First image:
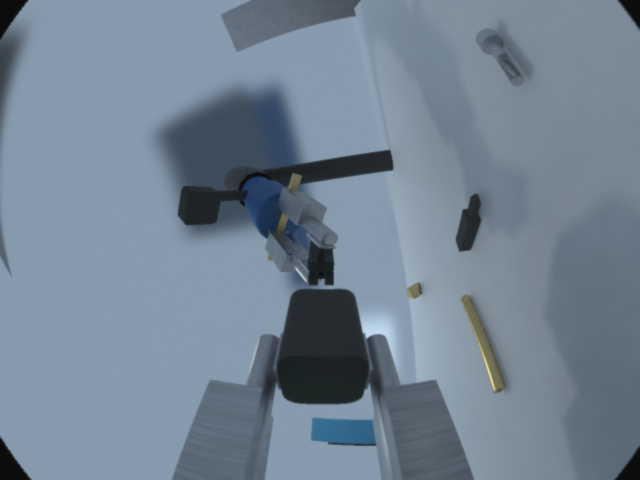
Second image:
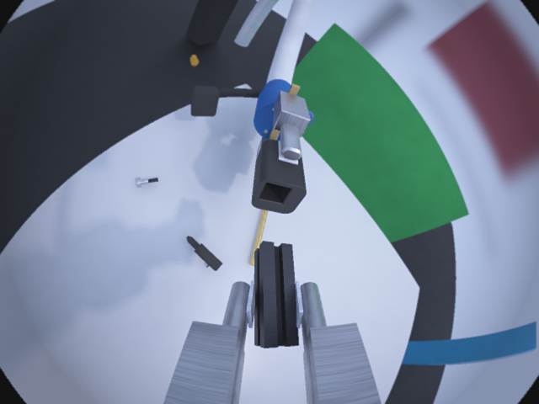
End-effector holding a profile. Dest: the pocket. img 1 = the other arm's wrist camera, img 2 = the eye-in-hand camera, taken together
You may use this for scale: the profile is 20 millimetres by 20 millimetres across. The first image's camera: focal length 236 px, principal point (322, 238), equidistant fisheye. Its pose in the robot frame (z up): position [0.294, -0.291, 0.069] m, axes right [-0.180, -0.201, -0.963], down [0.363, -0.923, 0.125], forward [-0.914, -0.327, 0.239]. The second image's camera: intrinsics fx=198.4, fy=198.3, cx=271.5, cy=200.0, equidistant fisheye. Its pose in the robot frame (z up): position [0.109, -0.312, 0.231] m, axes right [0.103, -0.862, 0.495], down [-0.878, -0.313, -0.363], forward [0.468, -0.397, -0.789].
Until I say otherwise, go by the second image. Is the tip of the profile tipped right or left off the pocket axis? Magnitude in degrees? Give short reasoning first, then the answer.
Tip at (272, 248)
50 mm back along its center line: (275, 323)
If it were straight, that would be at (271, 323)
The difference has a component of 3.9 px right
At about 1.71 px/mm, that's 3.9 / 1.71 = 2.3 mm
Its tail end leans asin(2.3 / 50) = 3° that way, so its tip points left
=> Left, 3°
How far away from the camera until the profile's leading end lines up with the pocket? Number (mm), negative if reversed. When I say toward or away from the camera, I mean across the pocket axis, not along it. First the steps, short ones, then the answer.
The second image: tip at (272, 248), pocket at (274, 194)
The first image: tip at (321, 274), pocket at (315, 309)
Let g be the gap along the axis, d the offset away from the second image's camera, and s the offset to the right in the second image
s ≈ -1.0 mm
In the second image it looks 36.2 mm out along the axis: 0.78 g + 0.63 d = 36.2
In the first image it looks 3.0 mm across the axis (right is positive): 0.96 d - 0.27 s = 3.0
Solving: g = 44.1 mm, d = 2.8 mm
=> -2.8
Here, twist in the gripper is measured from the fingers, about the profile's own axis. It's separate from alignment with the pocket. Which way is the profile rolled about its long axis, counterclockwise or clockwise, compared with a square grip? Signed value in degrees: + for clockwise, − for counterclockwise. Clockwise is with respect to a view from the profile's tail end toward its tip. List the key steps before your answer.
Across its tip, its midline runs from (258, 246) to (286, 249)
Square in the fingers, that would run from (257, 248) to (287, 247)
So it's rolled about 20° clockwise
=> 20
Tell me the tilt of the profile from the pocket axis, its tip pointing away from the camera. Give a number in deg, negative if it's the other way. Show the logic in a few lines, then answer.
If it were straight, the profile would be seen about 66° from end-on
It's seen about 67° from end-on
Its tail end leans 67 - 66 = 1° away from the camera, so its tip points toward the camera
=> -1
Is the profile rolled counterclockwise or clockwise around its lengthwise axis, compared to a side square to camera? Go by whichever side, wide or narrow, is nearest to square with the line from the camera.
Clockwise
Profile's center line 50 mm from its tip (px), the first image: (321, 251)
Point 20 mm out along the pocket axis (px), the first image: (316, 291)
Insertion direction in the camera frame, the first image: [0.00, 0.34, -0.94]
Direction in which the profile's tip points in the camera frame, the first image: [0.00, 0.30, -0.96]
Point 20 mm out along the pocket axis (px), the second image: (274, 215)
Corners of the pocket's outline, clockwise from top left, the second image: (266, 183), (291, 189), (282, 204), (258, 199)
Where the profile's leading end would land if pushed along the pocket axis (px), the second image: (273, 196)
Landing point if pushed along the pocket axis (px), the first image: (320, 309)
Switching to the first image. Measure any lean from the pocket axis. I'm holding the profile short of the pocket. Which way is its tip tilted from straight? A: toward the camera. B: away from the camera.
A
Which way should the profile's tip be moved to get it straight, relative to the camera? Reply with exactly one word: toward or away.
away
